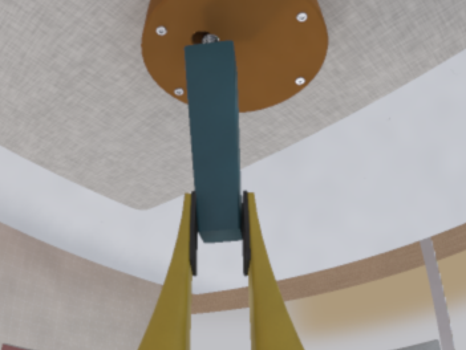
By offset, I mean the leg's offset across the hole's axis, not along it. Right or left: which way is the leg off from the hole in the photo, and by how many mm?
Right, 3.9 mm
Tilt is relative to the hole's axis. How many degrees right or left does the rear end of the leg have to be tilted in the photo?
2.5° left.
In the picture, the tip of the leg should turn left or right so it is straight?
right
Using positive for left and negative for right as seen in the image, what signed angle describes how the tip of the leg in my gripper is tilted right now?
2.5°
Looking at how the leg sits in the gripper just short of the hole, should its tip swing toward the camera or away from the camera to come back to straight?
Its tip should swing 2.2° away from the camera.
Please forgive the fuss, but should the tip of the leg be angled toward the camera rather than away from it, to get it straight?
No
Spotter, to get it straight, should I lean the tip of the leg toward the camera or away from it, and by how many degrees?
Away from the camera, 2.2°
